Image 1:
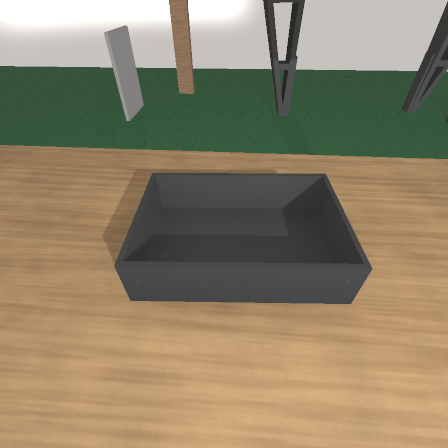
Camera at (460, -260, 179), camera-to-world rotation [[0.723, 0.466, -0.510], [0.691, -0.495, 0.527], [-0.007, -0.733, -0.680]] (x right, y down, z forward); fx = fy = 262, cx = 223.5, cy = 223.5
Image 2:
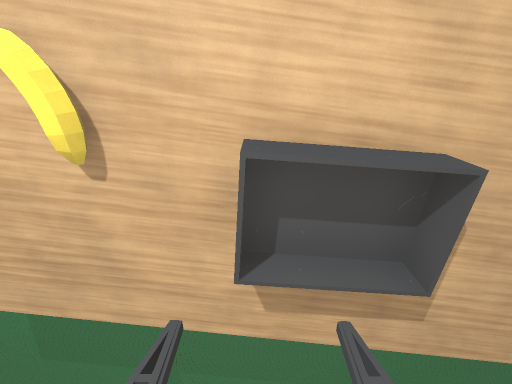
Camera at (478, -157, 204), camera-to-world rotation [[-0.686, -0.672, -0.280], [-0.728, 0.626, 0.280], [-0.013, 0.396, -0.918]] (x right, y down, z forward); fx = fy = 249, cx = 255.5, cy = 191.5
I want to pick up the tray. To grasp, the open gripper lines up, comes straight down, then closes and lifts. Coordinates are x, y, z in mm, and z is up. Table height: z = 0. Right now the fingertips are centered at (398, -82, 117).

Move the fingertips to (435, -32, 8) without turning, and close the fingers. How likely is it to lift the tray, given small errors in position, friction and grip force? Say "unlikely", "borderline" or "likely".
unlikely
